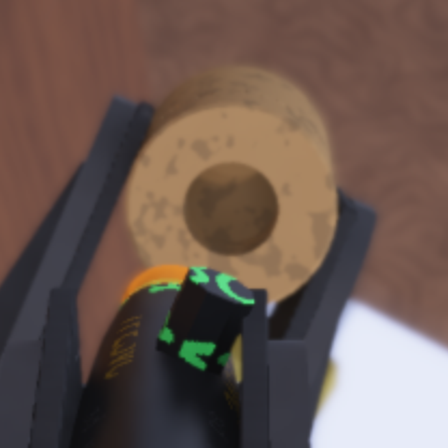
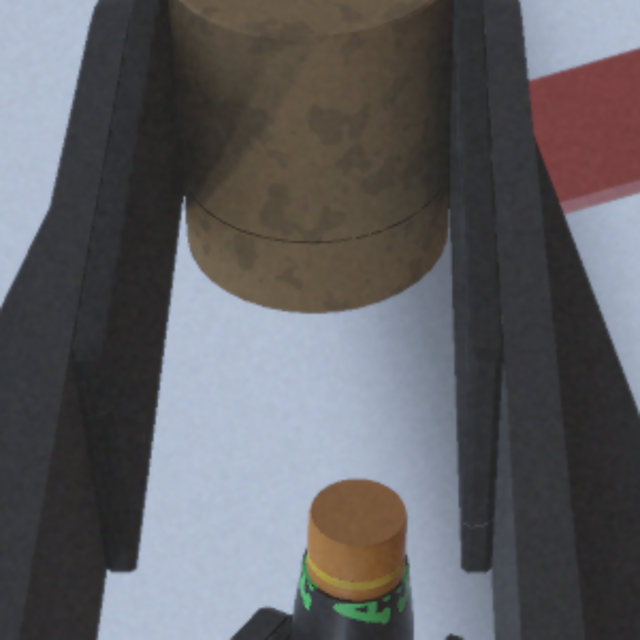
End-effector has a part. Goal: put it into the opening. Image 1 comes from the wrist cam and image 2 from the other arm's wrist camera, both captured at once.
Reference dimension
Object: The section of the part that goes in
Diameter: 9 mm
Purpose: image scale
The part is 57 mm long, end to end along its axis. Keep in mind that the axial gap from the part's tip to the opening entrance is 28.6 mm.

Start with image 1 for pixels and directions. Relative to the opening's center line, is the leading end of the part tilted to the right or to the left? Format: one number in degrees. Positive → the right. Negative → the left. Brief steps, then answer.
Leading end at (170, 311)
20 mm back along its center line: (161, 399)
If it were straight, that would be at (157, 380)
The difference has a component of 4.4 px to the right
At about 12.81 px/mm, that's 4.4 / 12.81 = 0.3 mm
Its tail end leans asin(0.3 / 20) = 1° that way, so its leading end points to the left
Answer: -1
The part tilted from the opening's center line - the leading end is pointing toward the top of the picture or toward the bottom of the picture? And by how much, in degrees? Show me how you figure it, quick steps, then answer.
Leading end at (170, 311)
20 mm back along its center line: (161, 399)
If it were straight, that would be at (157, 380)
The difference has a component of 18.7 px toward the bottom of the picture
At about 12.21 px/mm, that's 18.7 / 12.21 = 1.5 mm
Its tail end leans asin(1.5 / 20) = 4° that way, so its leading end points toward the top of the picture
Answer: 4 degrees up
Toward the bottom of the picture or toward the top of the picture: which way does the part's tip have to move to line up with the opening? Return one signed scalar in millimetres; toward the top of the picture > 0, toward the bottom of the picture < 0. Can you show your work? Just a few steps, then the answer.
Leading end at (170, 311), opening at (230, 209)
Gap along the axis ≈ 28.6 mm
Pushed straight in, it lands at (186, 236)
Its miss has a component of 27.0 px toward the bottom of the picture
Scale that way ≈ 9.64 px/mm
Offset = 27.0 / 9.64 = 2.8 mm
Answer: 2.8
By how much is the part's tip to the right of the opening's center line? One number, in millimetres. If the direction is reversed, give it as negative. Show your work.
Leading end at (170, 311), opening at (230, 209)
Gap along the axis ≈ 28.6 mm
Pushed straight in, it lands at (186, 236)
Its miss has a component of 44.9 px to the left
Scale that way ≈ 9.82 px/mm
Offset = 44.9 / 9.82 = 4.6 mm
Answer: -4.6
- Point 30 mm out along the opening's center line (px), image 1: (222, 285)
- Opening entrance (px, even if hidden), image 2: (318, 230)
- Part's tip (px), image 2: (358, 511)
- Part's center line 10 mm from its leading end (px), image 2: (354, 592)
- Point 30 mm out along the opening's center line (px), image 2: (325, 486)
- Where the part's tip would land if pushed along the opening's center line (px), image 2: (354, 264)
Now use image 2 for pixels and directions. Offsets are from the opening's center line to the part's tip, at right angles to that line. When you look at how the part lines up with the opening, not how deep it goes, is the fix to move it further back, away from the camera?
Yes
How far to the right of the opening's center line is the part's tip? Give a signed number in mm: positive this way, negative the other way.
2.9
